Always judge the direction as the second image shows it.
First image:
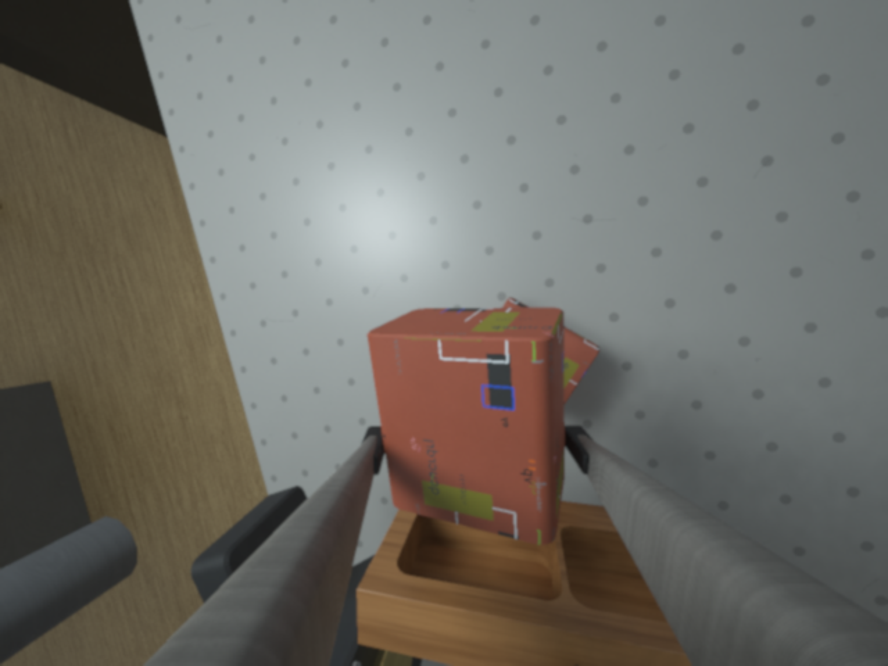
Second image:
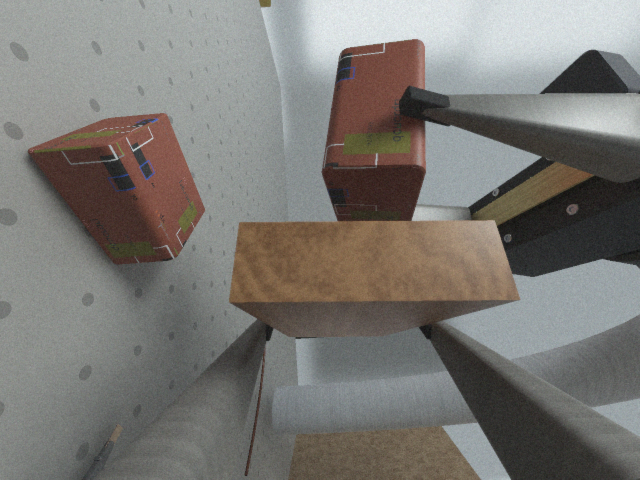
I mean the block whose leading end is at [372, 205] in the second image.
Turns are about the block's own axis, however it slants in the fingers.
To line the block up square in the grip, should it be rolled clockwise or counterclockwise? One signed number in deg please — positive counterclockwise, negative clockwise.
-24
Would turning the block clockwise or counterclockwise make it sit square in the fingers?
clockwise
